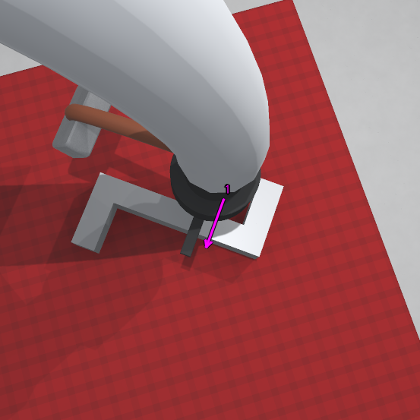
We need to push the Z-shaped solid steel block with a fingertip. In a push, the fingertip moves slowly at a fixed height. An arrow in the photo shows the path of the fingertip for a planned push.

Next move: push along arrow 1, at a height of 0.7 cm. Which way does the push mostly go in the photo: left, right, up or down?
down

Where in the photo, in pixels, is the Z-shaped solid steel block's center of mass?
(178, 216)

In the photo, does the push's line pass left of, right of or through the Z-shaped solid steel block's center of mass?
Right of it

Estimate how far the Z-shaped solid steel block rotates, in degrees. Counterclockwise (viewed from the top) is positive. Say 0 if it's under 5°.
-22
